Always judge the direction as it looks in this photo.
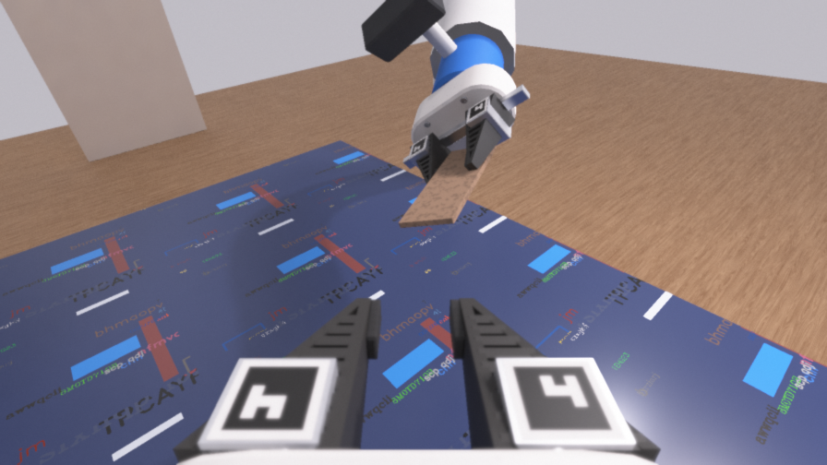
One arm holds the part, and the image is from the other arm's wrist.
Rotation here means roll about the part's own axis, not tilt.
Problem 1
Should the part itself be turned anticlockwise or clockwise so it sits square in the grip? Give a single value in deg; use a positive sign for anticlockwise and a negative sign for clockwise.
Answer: 18.4
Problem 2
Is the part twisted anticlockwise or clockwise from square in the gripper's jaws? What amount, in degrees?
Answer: 18.4° clockwise
